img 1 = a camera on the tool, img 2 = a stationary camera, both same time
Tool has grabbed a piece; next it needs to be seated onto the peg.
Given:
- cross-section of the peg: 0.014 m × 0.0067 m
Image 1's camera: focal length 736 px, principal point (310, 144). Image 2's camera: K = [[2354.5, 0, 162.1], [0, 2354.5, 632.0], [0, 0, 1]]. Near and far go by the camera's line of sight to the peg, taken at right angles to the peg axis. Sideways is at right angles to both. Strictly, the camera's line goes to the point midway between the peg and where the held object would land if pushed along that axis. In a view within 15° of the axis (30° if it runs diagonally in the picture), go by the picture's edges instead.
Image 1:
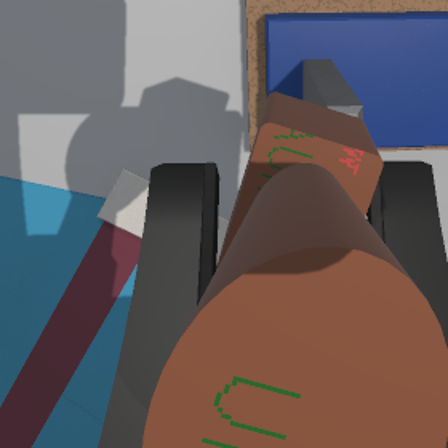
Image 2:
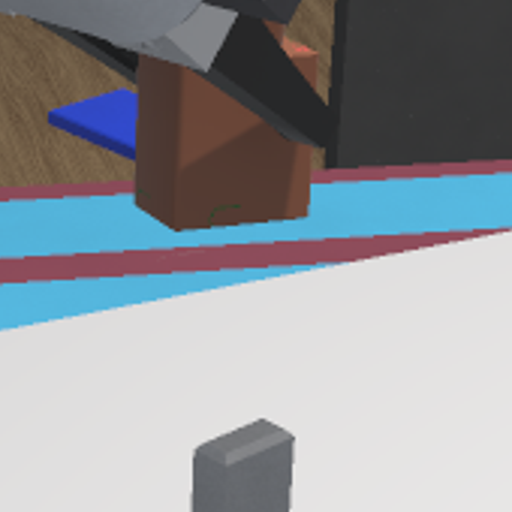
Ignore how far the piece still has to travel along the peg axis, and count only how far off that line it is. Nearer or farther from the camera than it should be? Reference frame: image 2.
farther
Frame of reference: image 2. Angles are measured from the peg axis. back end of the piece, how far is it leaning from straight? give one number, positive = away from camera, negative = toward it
+7°
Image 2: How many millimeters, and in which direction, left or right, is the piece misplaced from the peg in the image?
5.1 mm, left
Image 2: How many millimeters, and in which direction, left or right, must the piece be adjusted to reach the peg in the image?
5.1 mm, right
